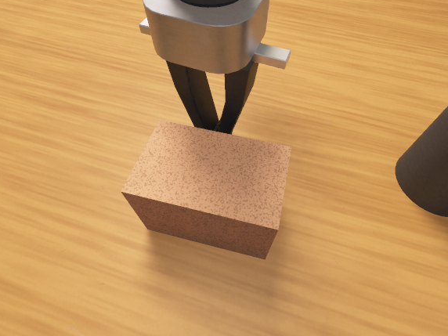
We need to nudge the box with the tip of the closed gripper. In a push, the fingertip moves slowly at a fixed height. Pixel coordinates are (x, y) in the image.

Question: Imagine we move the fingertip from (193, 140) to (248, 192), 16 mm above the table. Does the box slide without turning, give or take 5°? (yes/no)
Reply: no
